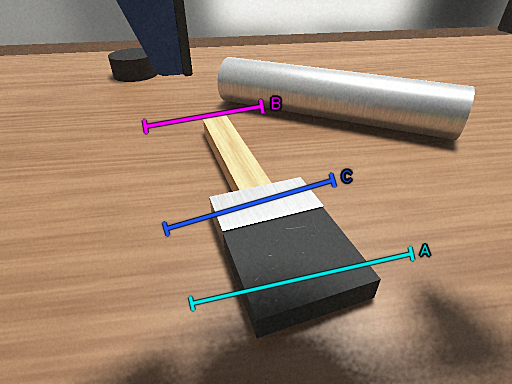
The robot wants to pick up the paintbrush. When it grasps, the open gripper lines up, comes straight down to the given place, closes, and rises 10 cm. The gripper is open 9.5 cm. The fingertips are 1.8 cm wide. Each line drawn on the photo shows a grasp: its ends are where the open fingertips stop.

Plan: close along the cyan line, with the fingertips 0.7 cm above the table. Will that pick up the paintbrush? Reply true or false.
true
